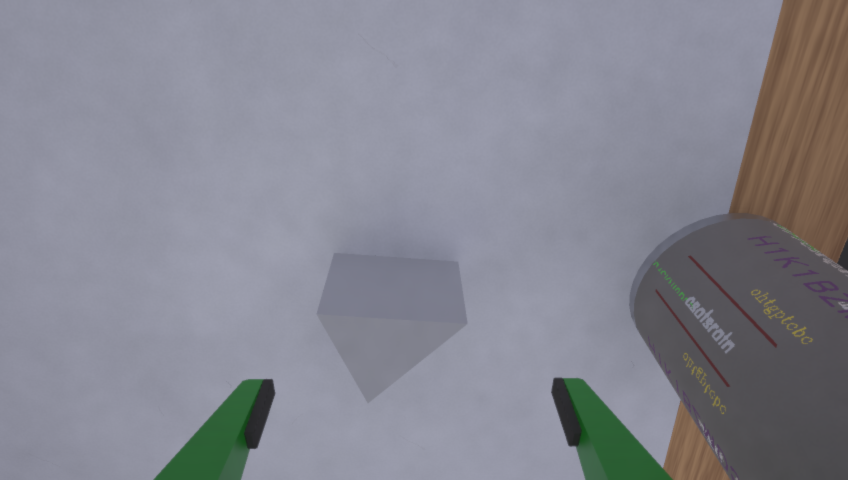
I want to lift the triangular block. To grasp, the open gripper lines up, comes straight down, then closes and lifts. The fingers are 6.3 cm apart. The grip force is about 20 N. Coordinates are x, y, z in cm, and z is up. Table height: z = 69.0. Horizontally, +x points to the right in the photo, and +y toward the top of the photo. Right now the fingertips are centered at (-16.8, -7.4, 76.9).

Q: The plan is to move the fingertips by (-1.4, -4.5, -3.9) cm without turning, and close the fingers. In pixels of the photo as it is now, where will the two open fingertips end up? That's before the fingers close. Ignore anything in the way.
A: (278, 403) and (465, 402)

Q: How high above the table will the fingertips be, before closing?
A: 4.1 cm

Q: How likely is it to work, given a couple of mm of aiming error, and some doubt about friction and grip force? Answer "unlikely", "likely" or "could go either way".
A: unlikely

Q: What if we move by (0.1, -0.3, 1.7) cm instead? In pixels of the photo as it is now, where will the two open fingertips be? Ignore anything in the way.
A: (260, 459) and (575, 457)

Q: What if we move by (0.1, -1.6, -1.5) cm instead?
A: (301, 389) and (534, 388)

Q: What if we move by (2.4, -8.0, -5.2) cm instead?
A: (397, 440) and (557, 439)

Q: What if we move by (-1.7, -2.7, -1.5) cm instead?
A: (239, 419) and (467, 418)
